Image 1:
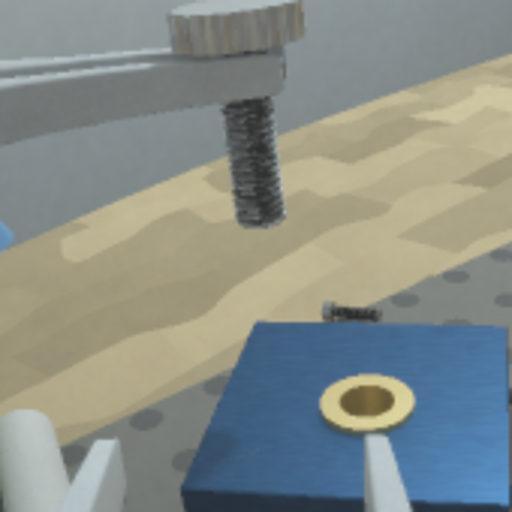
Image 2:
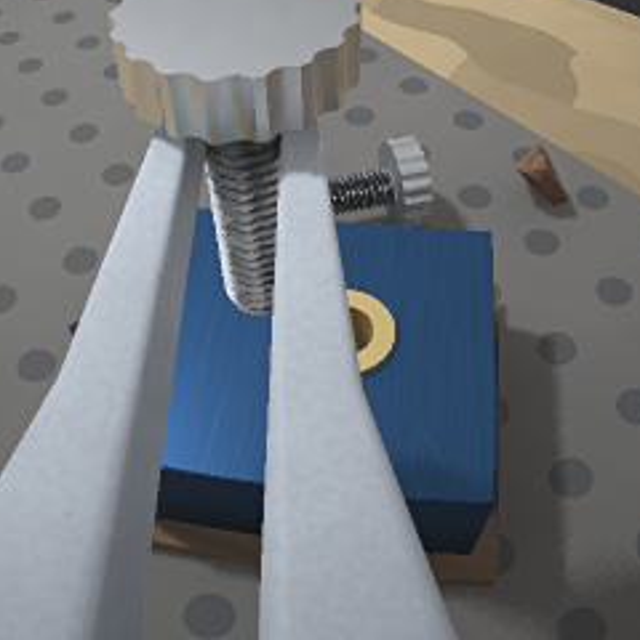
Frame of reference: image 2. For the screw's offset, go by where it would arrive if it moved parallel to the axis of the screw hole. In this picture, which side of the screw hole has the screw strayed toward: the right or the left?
It has strayed toward the left.
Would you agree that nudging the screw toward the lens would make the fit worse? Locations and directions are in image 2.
Yes
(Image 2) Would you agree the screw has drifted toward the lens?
Yes
